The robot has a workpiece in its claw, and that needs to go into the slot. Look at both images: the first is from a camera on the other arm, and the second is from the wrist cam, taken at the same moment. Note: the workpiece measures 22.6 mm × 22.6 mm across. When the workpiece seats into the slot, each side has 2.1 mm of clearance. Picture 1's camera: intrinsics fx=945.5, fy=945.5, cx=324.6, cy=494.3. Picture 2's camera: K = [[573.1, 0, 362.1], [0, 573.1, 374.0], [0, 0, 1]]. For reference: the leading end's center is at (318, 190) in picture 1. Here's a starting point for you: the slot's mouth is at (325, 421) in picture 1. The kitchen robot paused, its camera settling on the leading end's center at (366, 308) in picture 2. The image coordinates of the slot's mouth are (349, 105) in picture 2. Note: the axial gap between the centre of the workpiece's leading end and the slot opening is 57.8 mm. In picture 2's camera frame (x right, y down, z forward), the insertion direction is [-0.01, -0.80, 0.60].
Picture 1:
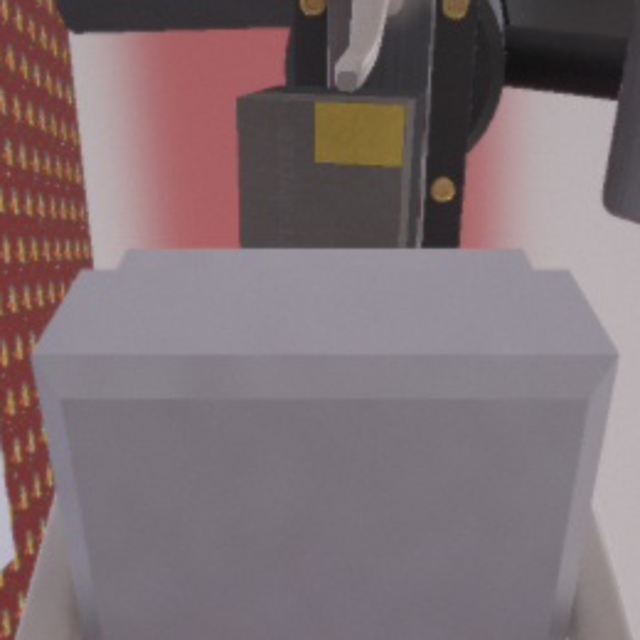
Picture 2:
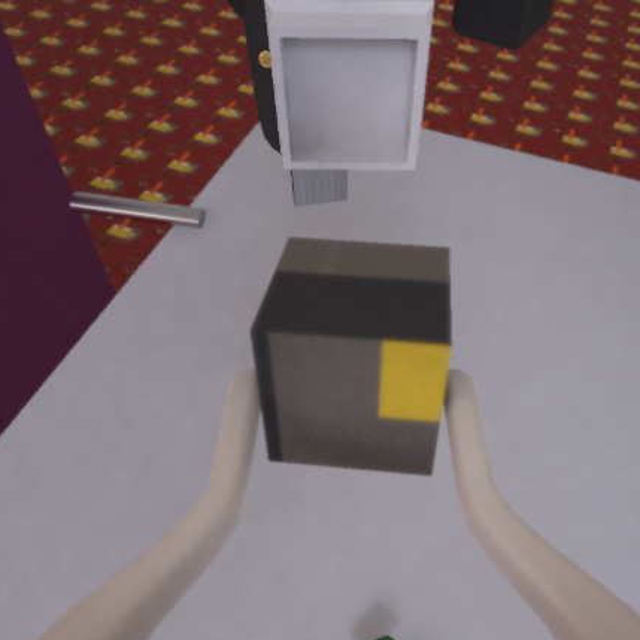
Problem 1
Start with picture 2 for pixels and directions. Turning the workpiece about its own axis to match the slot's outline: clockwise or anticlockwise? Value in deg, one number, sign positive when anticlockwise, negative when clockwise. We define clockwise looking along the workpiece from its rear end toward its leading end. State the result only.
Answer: 0

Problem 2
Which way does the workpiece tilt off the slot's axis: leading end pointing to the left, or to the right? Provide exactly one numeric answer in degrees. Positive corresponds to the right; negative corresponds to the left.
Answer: 6

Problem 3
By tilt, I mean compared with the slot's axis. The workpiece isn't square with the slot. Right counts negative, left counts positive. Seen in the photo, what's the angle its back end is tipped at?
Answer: 6°

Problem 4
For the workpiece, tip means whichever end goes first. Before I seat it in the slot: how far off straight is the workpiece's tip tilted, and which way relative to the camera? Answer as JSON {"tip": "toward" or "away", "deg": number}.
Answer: {"tip": "away", "deg": 12}

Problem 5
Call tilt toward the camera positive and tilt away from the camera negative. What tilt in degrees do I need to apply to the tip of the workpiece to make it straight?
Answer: +12°

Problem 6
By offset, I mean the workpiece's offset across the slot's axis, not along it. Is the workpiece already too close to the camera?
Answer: No

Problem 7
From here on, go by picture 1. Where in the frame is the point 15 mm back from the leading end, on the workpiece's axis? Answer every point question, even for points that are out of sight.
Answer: (339, 173)

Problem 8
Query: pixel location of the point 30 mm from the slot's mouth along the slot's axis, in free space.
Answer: (325, 290)

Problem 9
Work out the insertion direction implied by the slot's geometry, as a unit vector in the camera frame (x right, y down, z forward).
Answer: [0.00, 0.56, -0.83]

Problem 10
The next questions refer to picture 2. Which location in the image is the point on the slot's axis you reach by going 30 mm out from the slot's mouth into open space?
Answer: (347, 192)

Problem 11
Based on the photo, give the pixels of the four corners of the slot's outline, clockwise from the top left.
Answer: (279, 37), (418, 39), (407, 163), (291, 161)

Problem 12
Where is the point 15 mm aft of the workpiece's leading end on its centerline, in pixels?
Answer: (356, 372)

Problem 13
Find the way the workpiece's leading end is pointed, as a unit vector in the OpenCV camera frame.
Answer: [0.10, -0.66, 0.75]

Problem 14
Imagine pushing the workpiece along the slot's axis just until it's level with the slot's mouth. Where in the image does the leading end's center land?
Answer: (364, 110)

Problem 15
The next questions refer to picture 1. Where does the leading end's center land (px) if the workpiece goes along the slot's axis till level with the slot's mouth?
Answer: (314, 388)

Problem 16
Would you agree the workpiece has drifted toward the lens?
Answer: Yes

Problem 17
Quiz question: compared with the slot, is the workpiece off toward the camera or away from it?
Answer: Toward it

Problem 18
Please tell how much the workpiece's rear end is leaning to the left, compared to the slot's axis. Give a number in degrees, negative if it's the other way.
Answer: -12

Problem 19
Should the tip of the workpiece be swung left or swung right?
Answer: It should be swung right.

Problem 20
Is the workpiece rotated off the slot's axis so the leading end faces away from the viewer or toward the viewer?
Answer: toward

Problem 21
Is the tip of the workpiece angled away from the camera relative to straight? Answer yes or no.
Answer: no
